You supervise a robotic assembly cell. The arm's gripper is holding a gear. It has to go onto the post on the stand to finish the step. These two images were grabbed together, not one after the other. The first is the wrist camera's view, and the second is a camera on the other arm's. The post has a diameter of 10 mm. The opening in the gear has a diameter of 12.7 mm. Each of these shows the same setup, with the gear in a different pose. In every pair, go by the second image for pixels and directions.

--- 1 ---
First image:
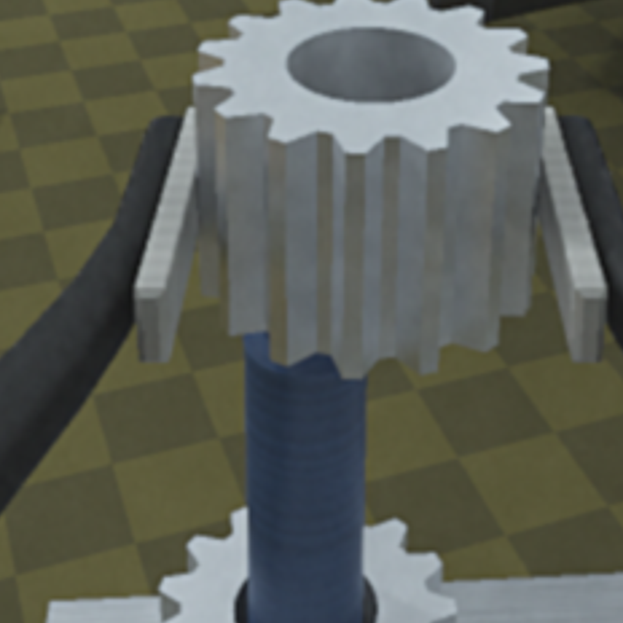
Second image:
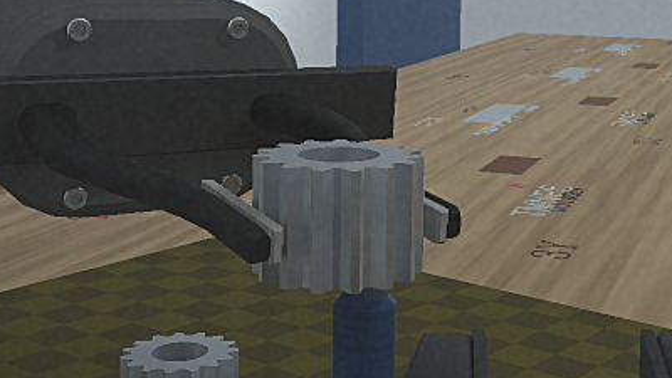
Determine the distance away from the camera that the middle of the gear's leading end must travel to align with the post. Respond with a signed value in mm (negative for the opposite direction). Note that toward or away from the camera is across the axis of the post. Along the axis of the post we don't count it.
2
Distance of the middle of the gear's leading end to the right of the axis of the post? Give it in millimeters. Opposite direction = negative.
-4
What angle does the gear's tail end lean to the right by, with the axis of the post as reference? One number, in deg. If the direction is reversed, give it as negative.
0
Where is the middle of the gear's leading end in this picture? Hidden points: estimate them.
(338, 268)
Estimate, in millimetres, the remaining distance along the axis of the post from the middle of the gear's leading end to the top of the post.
5 mm

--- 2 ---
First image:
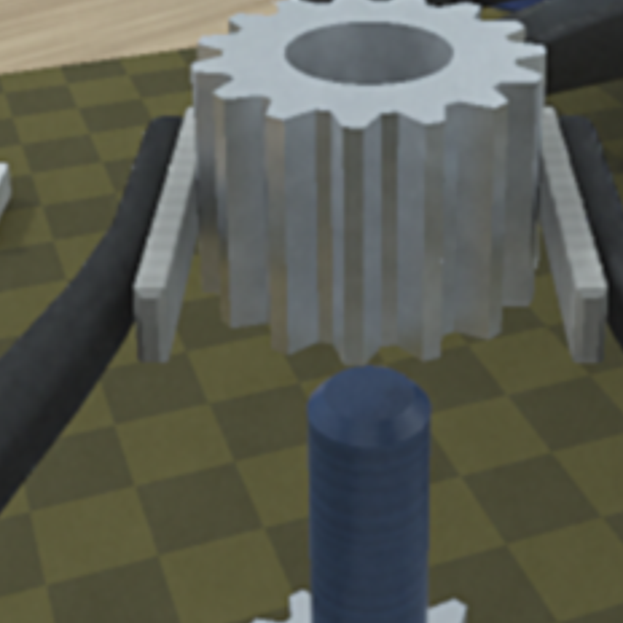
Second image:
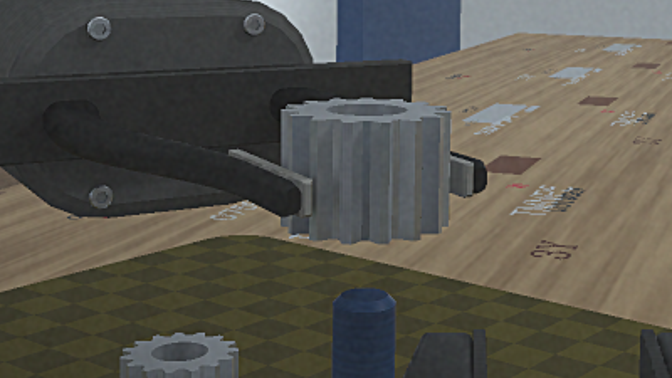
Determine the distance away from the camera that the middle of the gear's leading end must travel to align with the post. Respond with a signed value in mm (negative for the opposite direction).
0
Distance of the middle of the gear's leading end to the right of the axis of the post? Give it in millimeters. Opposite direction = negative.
0
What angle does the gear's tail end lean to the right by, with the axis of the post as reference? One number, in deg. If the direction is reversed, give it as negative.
0
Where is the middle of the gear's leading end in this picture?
(365, 223)
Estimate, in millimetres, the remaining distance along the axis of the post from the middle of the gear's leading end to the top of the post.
11 mm
